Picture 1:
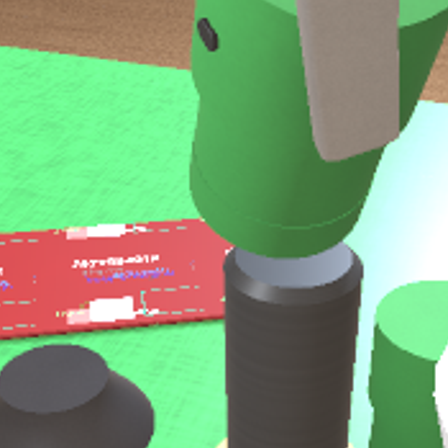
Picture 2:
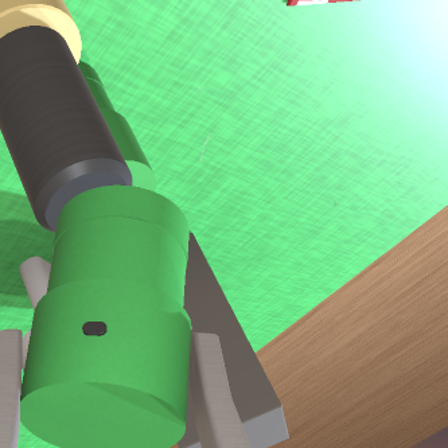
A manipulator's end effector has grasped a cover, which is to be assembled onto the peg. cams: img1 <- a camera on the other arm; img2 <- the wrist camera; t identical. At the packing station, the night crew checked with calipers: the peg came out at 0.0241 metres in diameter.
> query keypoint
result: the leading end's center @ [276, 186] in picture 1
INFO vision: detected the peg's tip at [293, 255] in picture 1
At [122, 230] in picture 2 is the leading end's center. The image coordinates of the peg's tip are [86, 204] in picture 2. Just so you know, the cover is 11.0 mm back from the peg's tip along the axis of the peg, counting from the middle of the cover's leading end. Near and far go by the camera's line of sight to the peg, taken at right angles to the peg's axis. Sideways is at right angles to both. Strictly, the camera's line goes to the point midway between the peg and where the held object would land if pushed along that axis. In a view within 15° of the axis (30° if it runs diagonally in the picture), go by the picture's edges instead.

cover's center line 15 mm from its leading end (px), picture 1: [292, 122]
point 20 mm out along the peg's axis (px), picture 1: [297, 144]
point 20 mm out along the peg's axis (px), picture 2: [116, 271]
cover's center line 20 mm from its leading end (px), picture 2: [113, 304]
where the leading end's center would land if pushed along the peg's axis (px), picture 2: [105, 194]
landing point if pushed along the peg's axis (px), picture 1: [275, 244]

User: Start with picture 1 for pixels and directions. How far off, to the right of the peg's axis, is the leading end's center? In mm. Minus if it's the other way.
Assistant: -3.1

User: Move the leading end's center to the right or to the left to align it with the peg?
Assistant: right

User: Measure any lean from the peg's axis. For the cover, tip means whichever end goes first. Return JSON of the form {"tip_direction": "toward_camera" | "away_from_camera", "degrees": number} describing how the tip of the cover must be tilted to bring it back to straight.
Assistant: {"tip_direction": "toward_camera", "degrees": 24}

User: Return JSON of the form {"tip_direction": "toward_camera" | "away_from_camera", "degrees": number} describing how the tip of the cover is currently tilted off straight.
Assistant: {"tip_direction": "away_from_camera", "degrees": 24}

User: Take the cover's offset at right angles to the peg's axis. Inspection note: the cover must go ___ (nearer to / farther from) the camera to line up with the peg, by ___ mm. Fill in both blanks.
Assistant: Nearer to, 3.7 mm

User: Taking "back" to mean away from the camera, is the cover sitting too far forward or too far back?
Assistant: too far back

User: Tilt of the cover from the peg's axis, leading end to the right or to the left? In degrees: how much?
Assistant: 9 degrees left

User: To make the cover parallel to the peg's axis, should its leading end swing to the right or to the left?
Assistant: right
